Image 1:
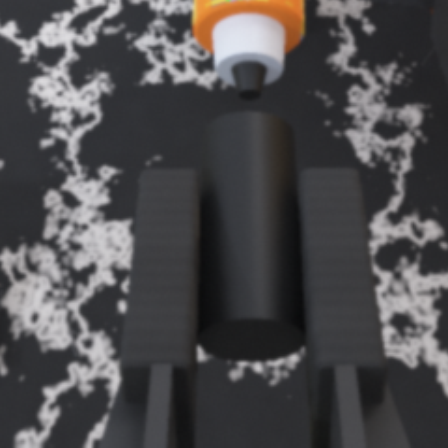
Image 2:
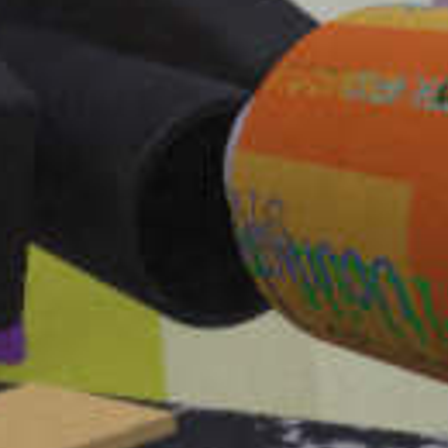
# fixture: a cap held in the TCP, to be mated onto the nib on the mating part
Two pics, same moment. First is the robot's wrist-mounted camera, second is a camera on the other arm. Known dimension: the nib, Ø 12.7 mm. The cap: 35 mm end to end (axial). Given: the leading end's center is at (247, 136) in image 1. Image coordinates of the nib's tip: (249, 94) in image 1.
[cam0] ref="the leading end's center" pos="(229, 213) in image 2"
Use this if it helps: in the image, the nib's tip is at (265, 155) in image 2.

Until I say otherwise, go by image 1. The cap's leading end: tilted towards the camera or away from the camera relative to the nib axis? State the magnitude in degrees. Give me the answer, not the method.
Away, 5°
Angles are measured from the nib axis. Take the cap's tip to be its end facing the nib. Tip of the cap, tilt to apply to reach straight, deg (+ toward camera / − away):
5°
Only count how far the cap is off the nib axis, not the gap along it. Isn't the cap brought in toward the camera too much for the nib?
No
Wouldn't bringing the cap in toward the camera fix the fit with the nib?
Yes
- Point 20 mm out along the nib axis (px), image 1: (251, 206)
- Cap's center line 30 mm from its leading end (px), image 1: (251, 308)
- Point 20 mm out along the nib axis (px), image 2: (117, 126)
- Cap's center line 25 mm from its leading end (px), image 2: (60, 142)
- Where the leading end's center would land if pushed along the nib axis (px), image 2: (274, 224)
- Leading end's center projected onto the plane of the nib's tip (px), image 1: (247, 107)
